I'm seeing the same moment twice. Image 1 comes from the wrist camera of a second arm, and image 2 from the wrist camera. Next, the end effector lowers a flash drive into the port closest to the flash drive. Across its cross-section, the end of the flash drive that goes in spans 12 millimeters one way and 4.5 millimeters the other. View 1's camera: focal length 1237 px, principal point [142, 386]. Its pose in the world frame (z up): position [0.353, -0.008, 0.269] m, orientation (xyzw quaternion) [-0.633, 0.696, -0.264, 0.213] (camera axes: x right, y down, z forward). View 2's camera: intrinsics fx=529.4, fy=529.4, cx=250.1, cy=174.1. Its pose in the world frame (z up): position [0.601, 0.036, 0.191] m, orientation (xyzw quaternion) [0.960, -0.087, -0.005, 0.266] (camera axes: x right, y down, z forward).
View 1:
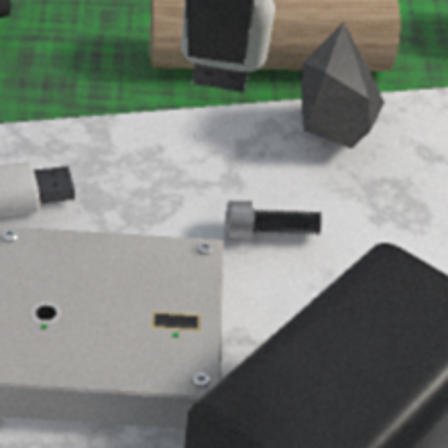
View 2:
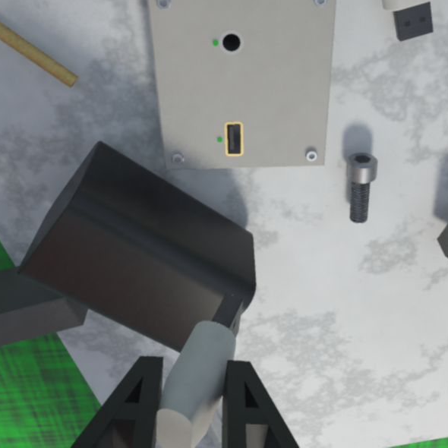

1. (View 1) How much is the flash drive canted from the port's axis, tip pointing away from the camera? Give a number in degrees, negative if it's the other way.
20.3
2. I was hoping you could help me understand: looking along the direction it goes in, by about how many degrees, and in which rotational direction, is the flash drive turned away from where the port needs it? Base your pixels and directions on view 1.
7.1° clockwise
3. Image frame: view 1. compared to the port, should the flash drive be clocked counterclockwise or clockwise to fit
counterclockwise
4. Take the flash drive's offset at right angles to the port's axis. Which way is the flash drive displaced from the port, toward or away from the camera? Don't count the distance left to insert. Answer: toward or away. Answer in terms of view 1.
toward
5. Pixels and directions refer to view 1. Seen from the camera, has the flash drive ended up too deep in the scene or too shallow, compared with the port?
Too shallow
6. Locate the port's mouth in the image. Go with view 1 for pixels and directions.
[176, 321]
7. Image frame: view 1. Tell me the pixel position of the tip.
[220, 80]
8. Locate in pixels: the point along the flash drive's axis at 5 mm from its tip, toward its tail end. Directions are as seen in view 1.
[221, 68]
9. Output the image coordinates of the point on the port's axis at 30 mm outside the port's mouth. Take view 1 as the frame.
[183, 243]
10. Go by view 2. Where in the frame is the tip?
[232, 312]
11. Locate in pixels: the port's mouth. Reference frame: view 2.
[234, 139]
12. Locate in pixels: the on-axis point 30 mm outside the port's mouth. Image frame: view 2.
[234, 181]
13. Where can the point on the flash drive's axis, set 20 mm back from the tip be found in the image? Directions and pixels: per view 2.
[200, 377]
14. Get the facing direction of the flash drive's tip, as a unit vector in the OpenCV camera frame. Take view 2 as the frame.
[0.31, -0.48, 0.82]
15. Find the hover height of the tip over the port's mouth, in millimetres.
82.9
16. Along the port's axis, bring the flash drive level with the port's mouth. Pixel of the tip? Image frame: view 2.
[231, 151]
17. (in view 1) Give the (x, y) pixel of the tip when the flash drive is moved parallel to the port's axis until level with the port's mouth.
[194, 325]
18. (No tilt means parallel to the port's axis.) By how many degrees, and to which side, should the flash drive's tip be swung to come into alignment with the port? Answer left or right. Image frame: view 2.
20.3 degrees, left
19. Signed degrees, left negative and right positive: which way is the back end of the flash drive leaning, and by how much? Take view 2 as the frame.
-20.3°
